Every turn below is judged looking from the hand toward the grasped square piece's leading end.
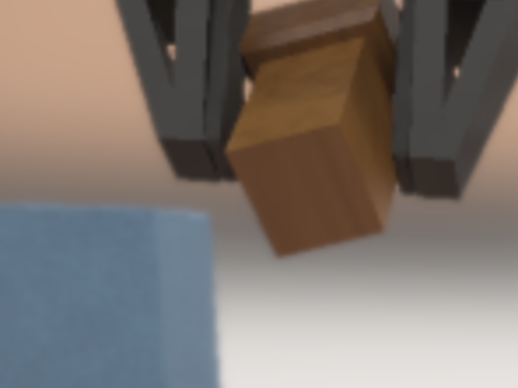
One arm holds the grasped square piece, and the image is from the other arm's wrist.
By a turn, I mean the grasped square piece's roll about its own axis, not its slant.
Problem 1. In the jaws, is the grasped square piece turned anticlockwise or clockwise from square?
clockwise
